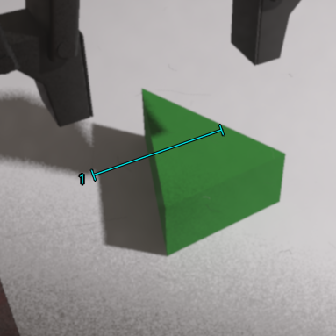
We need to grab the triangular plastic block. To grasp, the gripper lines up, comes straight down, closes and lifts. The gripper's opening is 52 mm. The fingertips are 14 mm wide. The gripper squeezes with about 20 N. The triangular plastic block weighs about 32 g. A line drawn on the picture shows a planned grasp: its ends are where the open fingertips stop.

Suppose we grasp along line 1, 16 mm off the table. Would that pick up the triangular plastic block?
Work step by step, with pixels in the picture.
Open fingertips: (93, 175) and (221, 129)
Way in: clear.
The fingers overlap it by 9 mm from their tips.
Width at the pads: 26 mm
Once gripped, the pads press on it about 20° from head-on.
Weight: about 32 g
Center of mass: (196, 170), 12 mm horizontally from the middle of where it's gripped
The pads can hold that.
Answer: Yes.
